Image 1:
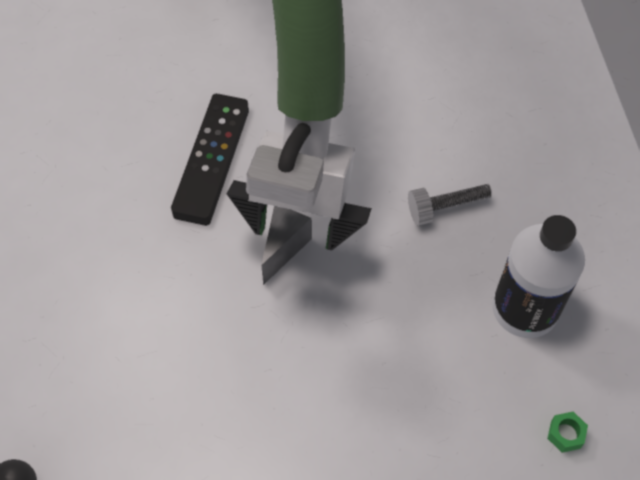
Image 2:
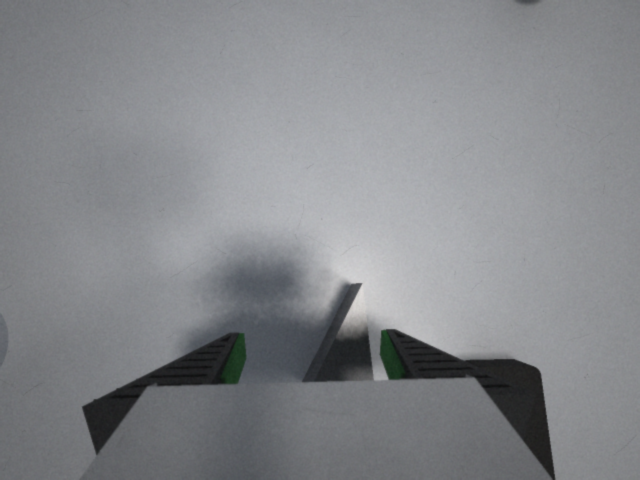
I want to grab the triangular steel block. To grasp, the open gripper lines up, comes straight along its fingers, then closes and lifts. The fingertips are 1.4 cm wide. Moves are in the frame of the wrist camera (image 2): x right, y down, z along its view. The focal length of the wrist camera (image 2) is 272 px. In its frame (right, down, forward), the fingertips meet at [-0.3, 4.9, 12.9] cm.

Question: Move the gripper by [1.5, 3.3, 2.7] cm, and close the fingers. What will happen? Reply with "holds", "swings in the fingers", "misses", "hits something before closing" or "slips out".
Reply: holds

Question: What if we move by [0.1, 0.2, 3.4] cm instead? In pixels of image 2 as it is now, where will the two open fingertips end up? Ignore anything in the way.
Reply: [263, 326] and [370, 324]

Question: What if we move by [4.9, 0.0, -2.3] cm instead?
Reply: [355, 367] and [517, 363]
